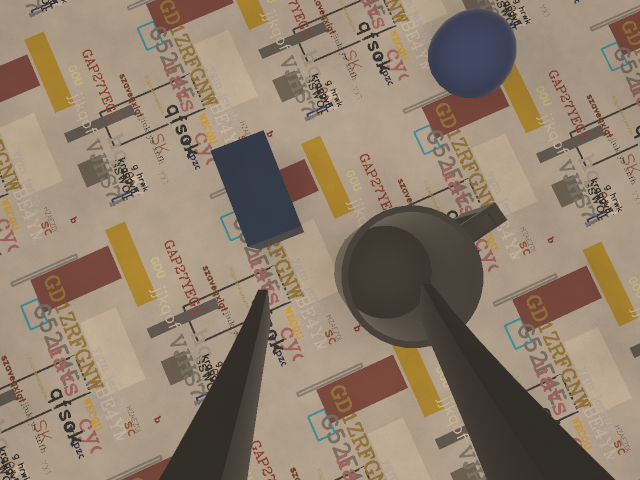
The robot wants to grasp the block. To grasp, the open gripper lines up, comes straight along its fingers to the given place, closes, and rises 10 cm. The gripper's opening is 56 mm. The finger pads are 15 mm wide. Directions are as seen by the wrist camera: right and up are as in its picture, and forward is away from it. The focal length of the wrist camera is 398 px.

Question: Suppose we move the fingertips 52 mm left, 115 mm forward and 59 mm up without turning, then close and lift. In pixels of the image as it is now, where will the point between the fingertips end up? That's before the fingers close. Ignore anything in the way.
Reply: [255, 186]

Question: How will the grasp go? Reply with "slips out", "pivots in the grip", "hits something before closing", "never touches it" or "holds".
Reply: holds

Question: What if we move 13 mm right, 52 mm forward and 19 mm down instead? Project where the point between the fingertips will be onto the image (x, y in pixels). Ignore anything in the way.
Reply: [363, 324]

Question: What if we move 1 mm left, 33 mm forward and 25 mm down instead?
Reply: [337, 345]

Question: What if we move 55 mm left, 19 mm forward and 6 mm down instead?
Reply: [210, 310]

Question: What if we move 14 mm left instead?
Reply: [306, 302]

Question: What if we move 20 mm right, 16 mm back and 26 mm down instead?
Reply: [408, 387]

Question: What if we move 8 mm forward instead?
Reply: [343, 299]

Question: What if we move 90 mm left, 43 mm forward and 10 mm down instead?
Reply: [151, 310]

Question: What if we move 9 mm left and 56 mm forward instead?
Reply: [320, 285]
